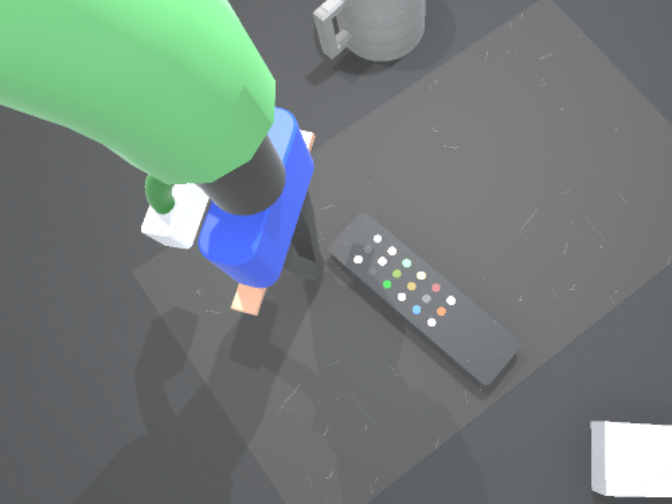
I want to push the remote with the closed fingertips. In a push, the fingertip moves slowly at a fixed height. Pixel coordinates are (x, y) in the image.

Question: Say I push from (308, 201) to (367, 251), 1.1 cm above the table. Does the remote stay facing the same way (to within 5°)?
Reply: Yes.
